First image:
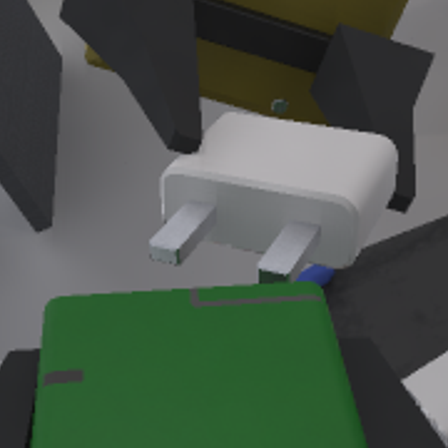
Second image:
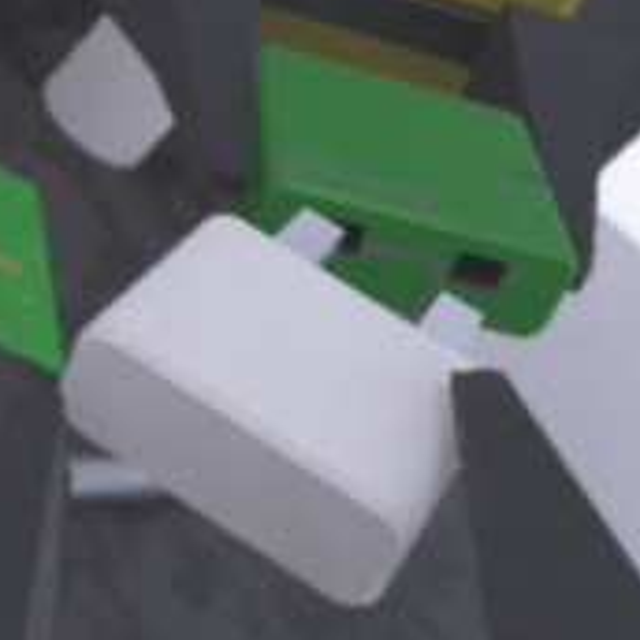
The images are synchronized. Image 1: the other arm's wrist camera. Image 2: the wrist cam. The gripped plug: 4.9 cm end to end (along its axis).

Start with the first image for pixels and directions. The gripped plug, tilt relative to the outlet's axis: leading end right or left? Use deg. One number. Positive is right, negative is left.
-28
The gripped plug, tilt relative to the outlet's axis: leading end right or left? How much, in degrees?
left, 28 degrees
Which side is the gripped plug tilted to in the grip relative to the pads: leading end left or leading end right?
left
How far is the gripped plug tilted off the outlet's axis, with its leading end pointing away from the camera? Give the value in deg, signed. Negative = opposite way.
-6
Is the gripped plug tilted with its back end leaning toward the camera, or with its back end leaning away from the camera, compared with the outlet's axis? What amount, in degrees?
away, 6 degrees
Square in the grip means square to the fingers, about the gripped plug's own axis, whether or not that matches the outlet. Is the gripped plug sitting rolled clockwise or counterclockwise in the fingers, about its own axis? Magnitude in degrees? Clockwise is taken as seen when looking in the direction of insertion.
clockwise, 23 degrees
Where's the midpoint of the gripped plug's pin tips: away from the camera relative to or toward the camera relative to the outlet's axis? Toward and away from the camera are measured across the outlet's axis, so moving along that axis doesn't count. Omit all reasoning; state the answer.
toward
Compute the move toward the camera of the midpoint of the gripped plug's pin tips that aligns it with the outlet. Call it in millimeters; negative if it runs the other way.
-2.4
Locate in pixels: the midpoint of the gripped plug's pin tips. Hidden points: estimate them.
(216, 266)
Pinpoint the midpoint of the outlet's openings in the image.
(192, 313)
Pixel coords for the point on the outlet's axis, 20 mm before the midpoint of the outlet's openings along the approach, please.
(185, 247)
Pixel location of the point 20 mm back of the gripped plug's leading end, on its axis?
(256, 215)
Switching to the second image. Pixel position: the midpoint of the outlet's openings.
(407, 254)
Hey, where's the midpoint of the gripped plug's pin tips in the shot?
(389, 270)
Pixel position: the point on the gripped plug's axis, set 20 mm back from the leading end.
(330, 341)
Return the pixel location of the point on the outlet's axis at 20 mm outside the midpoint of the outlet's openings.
(426, 341)
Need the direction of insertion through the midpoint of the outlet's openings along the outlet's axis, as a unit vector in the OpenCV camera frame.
[-0.05, -0.60, 0.80]
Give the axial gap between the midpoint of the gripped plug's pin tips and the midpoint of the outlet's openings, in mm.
9.6 mm
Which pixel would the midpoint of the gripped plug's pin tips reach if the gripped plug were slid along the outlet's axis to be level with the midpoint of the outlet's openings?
(381, 230)
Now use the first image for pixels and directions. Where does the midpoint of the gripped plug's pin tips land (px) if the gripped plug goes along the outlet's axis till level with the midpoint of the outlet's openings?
(221, 299)
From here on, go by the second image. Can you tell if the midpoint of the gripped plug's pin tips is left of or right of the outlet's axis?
left
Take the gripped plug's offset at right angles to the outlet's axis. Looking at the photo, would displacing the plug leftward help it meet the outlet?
No
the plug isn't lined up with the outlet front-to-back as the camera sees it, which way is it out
forward, toward the camera
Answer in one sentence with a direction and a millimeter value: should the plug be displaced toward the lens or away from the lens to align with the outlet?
It should be displaced 5.0 mm away from the lens.
